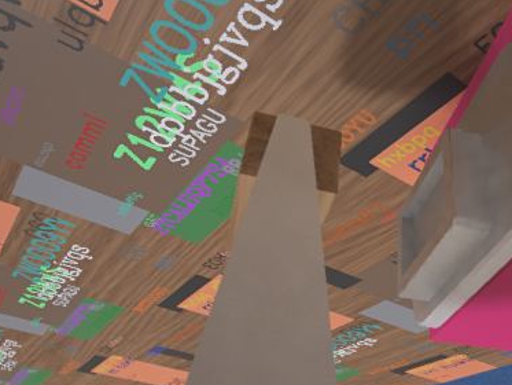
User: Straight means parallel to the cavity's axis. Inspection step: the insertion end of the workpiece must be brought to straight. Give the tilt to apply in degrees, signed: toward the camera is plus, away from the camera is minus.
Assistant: 2°

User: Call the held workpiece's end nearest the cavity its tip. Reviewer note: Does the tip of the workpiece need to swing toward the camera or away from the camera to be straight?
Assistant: The tip needs to swing 2° toward the camera.

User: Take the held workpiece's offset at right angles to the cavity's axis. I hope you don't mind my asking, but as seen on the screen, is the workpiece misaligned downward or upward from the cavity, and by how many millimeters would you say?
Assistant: Downward, 1 mm

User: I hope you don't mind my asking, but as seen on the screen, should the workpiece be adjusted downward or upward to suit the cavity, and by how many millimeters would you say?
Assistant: Upward, 1 mm
